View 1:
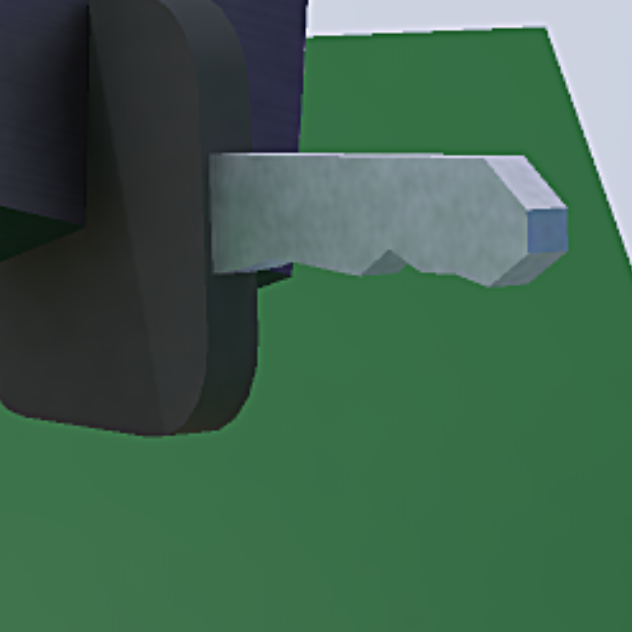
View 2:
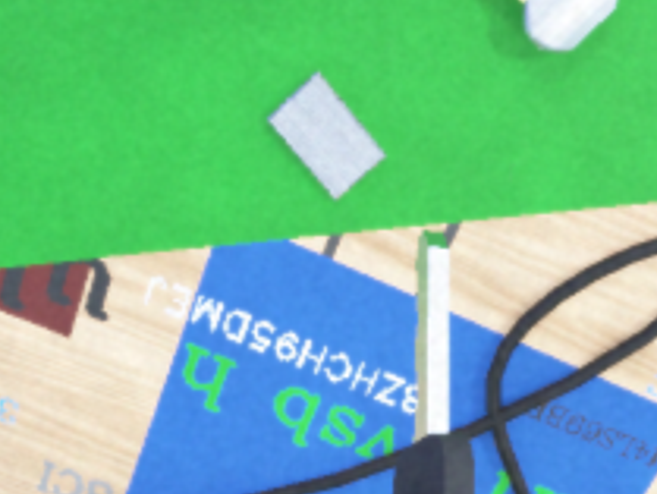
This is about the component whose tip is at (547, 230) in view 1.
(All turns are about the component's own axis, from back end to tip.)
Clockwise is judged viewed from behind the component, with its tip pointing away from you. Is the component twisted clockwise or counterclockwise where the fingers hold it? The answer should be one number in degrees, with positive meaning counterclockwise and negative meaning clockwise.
-15
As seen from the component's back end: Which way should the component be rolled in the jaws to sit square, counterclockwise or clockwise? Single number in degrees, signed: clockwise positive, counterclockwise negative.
-15
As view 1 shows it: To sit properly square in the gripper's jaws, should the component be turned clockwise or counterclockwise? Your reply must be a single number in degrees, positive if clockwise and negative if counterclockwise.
+15
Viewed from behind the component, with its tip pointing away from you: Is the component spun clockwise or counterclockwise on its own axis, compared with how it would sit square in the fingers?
Clockwise
